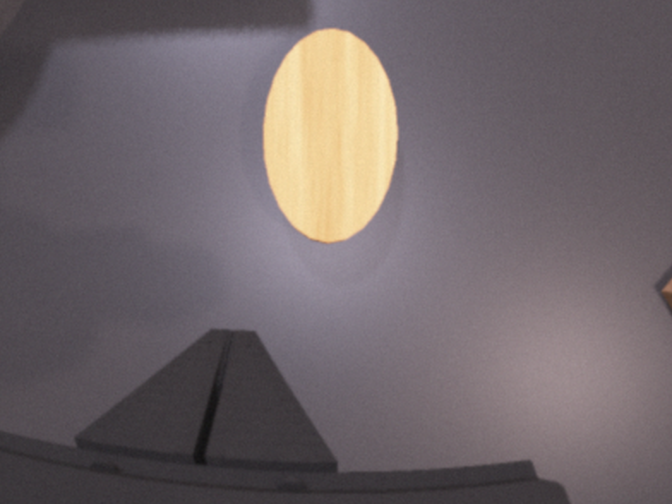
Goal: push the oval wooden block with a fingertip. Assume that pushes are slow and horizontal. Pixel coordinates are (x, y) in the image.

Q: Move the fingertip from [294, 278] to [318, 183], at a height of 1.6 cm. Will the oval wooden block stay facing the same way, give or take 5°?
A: Yes.
